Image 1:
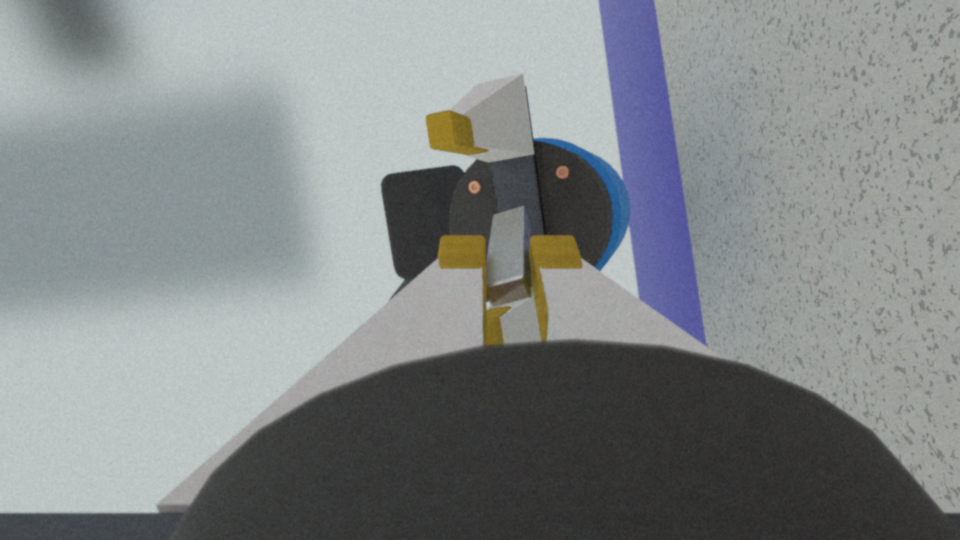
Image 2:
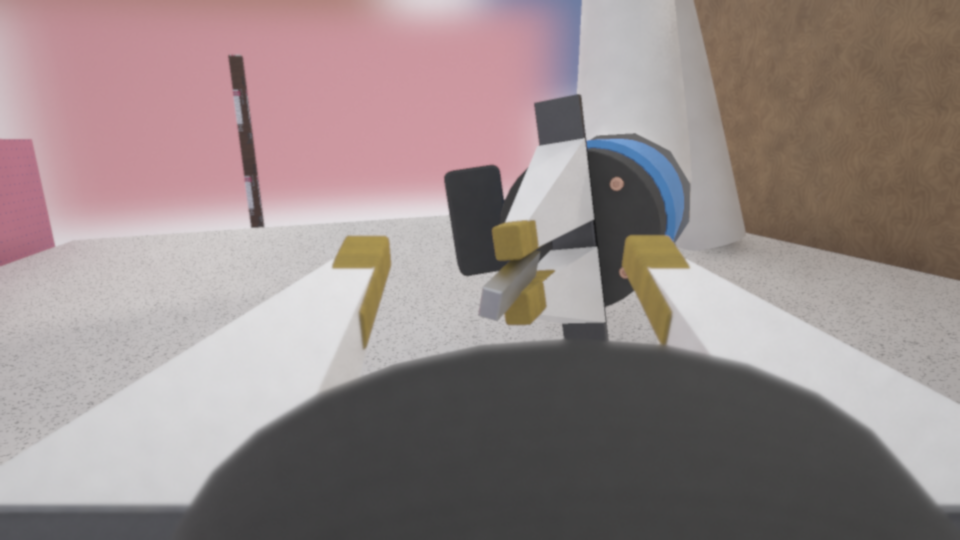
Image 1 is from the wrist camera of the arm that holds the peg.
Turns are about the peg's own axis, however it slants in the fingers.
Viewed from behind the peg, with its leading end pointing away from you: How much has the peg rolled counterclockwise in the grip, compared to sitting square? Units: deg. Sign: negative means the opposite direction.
20
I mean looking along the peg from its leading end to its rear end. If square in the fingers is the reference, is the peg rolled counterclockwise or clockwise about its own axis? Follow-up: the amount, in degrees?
Clockwise, 20 degrees
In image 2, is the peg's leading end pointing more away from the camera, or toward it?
Toward
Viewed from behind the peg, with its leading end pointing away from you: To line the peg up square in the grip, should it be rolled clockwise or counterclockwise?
Clockwise
